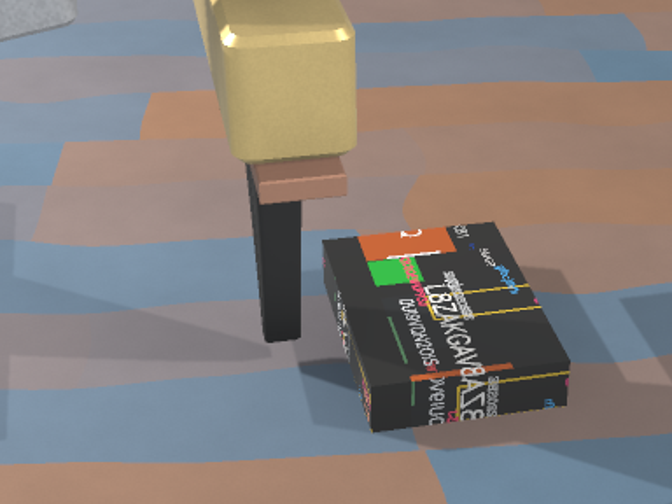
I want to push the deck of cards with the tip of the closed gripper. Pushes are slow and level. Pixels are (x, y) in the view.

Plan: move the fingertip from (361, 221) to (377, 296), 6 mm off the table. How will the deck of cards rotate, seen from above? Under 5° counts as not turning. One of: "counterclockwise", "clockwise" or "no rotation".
counterclockwise
